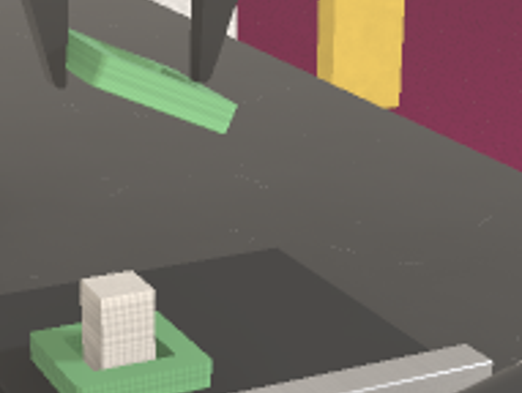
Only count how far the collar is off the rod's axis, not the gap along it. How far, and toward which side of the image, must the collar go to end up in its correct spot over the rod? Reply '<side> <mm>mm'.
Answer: left 4.0mm
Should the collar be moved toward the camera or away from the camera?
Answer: away from the camera
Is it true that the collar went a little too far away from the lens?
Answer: No
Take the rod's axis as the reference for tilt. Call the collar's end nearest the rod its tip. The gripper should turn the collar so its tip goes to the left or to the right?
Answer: So the tip goes to the right.
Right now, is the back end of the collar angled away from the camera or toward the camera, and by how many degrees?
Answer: Away from the camera, 9 degrees
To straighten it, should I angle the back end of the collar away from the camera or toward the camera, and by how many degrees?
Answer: Toward the camera, 9 degrees
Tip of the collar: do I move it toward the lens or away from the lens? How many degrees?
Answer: Away from the lens, 9°
